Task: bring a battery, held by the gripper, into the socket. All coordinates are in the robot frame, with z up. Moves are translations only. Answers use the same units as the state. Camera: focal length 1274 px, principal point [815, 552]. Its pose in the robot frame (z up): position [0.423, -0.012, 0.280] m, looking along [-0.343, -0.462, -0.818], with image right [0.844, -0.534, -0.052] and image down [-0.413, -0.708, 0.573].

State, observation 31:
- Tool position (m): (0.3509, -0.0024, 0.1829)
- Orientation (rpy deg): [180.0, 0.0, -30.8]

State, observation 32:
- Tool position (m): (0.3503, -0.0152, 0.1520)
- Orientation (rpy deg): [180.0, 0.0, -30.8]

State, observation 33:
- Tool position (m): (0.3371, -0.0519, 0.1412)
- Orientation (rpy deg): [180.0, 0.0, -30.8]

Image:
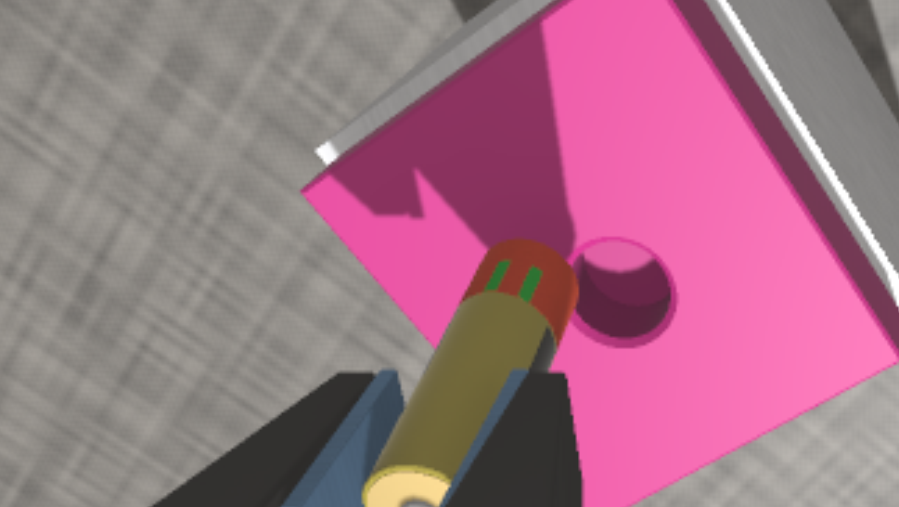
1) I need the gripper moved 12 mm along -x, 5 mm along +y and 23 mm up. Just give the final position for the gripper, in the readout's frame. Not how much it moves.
(0.3251, -0.0469, 0.1642)

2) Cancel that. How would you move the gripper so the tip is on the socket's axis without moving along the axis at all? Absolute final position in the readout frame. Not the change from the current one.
(0.3431, -0.0623, 0.1412)
